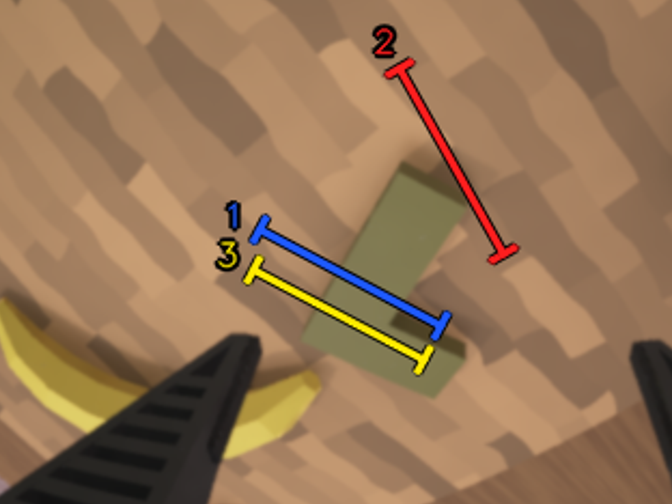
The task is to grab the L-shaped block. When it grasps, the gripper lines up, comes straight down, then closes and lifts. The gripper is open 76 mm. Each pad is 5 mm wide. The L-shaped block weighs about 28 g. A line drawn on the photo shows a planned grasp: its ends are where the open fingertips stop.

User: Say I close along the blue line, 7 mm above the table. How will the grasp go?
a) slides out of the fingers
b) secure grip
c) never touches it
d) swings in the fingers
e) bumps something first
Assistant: b
